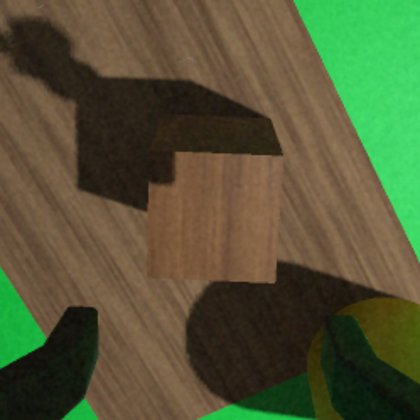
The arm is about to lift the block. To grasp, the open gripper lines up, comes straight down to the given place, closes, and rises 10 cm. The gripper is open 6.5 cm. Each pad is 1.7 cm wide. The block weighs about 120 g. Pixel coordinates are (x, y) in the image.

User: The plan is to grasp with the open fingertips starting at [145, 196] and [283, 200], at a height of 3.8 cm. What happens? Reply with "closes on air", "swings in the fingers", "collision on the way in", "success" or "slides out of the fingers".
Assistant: success
